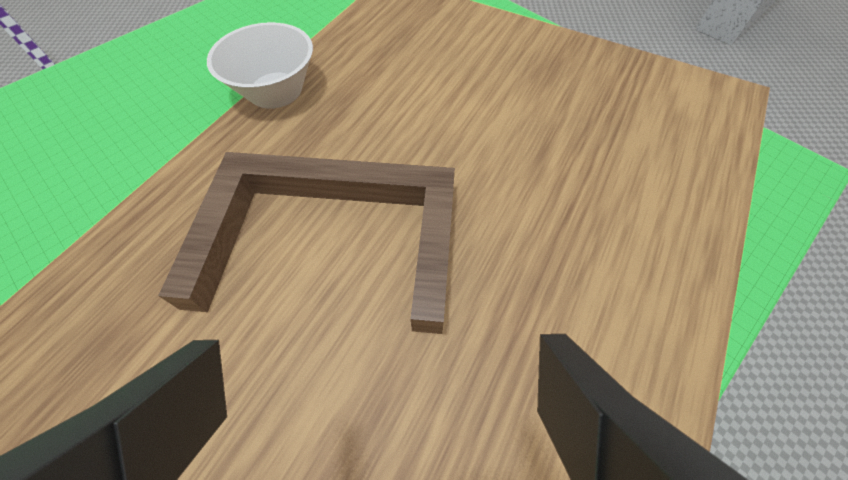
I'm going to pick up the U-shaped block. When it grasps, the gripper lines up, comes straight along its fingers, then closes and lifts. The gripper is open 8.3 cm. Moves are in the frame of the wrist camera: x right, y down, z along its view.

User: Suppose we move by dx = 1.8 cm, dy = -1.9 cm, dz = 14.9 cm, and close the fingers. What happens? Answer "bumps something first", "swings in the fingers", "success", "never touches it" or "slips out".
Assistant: success
